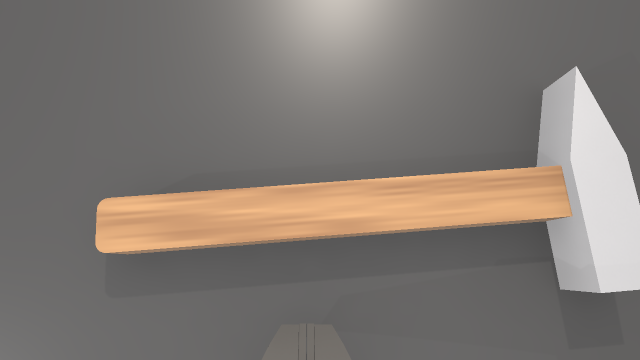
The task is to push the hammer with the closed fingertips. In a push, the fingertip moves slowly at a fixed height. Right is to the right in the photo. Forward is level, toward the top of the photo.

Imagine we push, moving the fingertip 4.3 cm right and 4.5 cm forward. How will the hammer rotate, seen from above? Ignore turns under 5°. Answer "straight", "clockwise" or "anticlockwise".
clockwise

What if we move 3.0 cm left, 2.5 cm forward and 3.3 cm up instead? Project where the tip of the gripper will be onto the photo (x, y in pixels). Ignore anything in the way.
(190, 255)
